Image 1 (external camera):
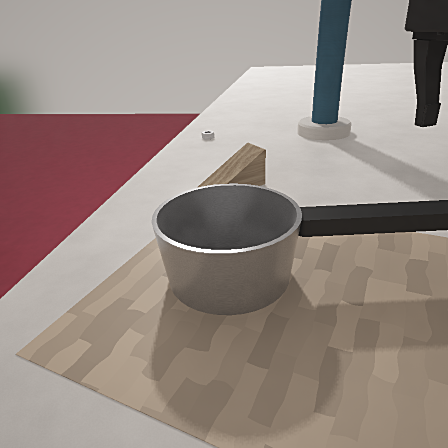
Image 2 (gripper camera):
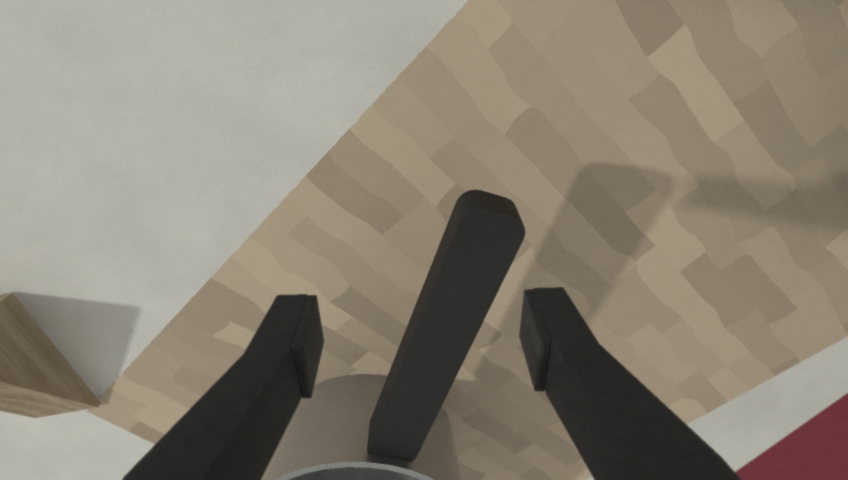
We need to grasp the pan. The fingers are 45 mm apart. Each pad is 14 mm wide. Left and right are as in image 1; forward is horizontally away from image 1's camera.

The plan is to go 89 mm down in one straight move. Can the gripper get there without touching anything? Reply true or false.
false
